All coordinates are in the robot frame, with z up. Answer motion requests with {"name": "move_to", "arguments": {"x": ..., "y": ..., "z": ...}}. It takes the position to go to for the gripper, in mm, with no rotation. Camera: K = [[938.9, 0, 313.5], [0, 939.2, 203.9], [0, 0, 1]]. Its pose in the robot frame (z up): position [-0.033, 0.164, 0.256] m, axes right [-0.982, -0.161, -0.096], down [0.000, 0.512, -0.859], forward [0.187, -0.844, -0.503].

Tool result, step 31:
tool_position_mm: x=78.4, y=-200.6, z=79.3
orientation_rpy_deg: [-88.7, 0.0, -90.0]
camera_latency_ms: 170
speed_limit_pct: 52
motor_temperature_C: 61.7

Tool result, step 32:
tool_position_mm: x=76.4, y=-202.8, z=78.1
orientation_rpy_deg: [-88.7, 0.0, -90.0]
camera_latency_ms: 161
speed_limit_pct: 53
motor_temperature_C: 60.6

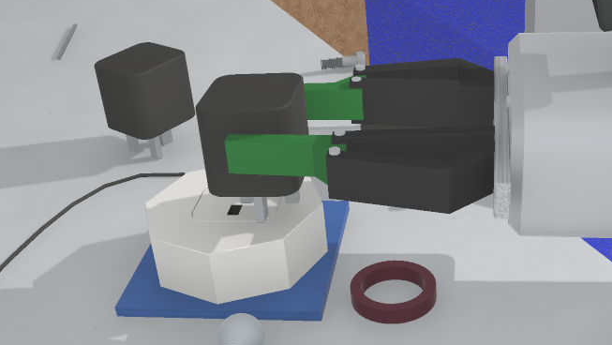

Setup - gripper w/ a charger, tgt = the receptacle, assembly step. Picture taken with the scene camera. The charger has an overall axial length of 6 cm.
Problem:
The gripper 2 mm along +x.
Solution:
{"name": "move_to", "arguments": {"x": 78.4, "y": -202.8, "z": 78.1}}

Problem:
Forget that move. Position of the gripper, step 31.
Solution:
x=78.4, y=-200.6, z=79.3

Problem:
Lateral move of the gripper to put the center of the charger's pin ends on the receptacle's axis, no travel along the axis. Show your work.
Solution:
Now at x=76.4, y=-202.8, z=78.1
Move by x=16.9, y=-12.8, z=0.0
x: 76.4 + 16.9 = 93.3
y: -202.8 - 12.8 = -215.6
z: 78.1 + 0.0 = 78.1
Answer: {"name": "move_to", "arguments": {"x": 93.3, "y": -215.6, "z": 78.1}}
